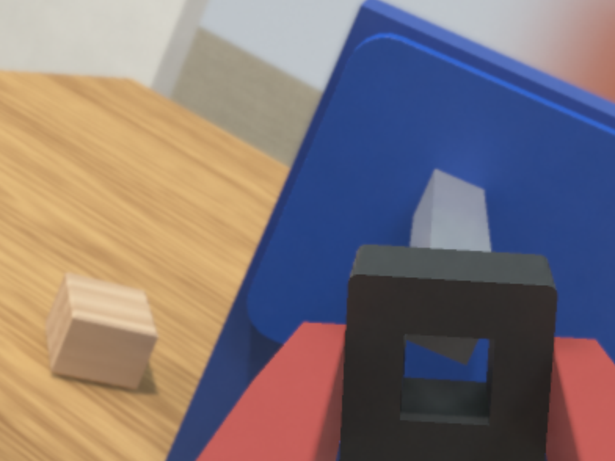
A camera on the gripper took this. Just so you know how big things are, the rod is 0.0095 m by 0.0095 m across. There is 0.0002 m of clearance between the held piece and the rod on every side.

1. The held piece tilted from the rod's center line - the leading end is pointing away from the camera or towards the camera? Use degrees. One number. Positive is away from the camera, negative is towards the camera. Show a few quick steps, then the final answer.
Leading end at [447, 340]
10 mm back along its center line: [447, 370]
If it were straight, that would be at [447, 372]
The difference has a component of 1.2 px towards the camera
At about 8.36 px/mm, that's 1.2 / 8.36 = 0.1 mm
Its tail end leans asin(0.1 / 10) = 1° that way, so its leading end points away from the camera
=> 1

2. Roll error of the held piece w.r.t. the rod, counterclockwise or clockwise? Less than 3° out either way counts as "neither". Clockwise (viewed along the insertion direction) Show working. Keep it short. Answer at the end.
Across its leading end, its midline runs from [353, 334] to [542, 346]
Matched to the rod, that would run from [360, 303] to [533, 377]
So it's rolled about 20° counterclockwise
=> Counterclockwise
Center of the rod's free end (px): [447, 319]
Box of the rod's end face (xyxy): [398, 271, 496, 365]
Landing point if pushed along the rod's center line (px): [447, 318]
